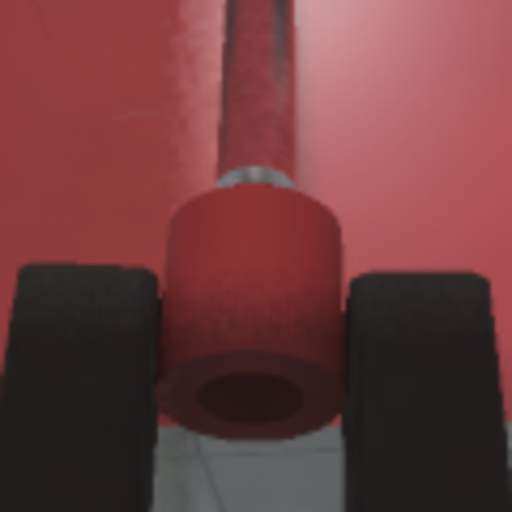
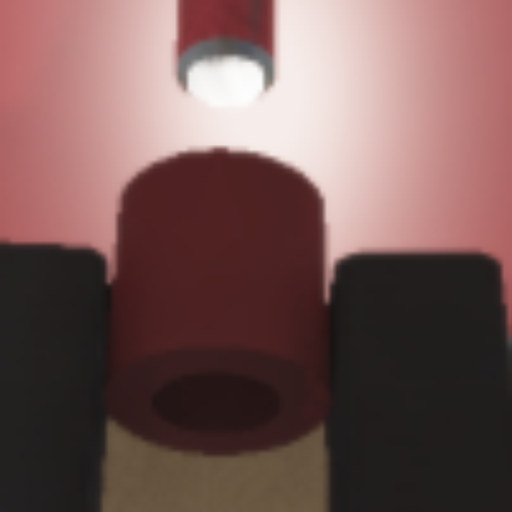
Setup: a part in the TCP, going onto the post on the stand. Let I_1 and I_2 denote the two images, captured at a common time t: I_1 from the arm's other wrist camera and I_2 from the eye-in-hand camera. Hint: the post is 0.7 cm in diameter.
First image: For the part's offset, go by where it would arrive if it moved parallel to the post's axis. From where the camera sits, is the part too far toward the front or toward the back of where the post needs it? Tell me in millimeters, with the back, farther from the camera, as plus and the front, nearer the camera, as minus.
-4.7 mm
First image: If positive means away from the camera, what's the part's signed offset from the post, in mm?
-4.7 mm
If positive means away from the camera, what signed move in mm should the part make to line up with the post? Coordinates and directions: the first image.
+4.7 mm
